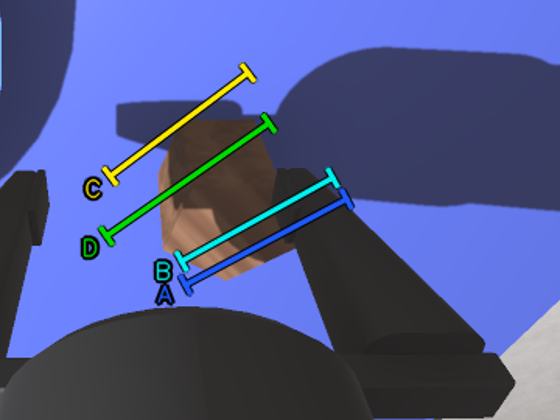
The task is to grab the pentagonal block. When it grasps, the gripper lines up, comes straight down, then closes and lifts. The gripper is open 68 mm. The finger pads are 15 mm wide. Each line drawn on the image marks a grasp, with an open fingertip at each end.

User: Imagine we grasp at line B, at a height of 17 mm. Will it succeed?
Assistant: Yes.
